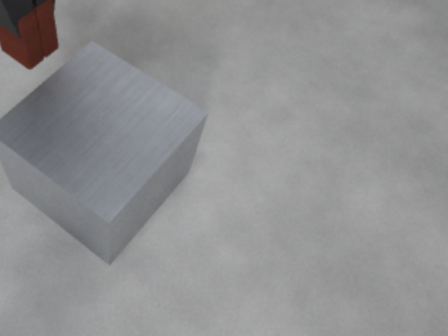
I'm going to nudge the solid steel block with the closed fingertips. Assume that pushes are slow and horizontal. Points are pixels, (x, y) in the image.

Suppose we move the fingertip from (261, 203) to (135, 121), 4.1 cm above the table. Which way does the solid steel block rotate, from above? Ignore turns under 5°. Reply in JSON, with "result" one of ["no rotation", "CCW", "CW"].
{"result": "CCW"}
